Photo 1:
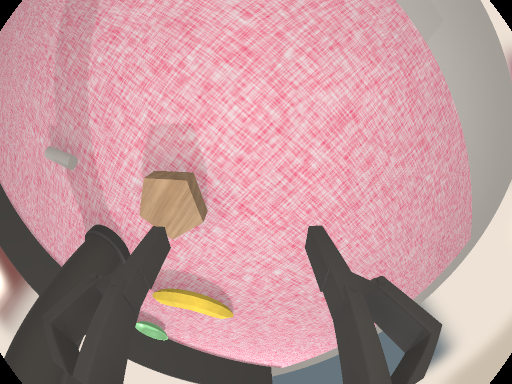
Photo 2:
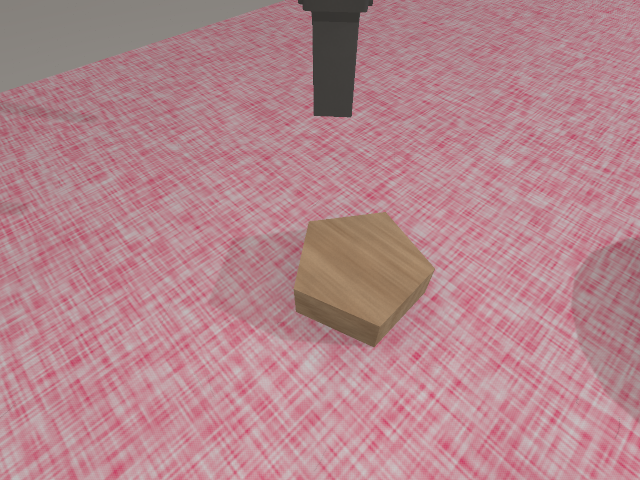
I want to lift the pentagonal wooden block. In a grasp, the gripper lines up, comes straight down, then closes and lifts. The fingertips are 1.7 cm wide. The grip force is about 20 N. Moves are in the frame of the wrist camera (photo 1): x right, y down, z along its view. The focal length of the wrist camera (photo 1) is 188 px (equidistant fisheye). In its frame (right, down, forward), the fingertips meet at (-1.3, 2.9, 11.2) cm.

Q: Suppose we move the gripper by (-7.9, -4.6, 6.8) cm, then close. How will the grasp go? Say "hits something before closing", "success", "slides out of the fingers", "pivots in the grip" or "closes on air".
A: success

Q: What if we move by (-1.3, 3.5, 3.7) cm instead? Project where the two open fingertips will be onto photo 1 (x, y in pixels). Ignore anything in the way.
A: (176, 265) and (278, 267)

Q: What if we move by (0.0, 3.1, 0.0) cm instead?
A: (172, 280) and (303, 281)
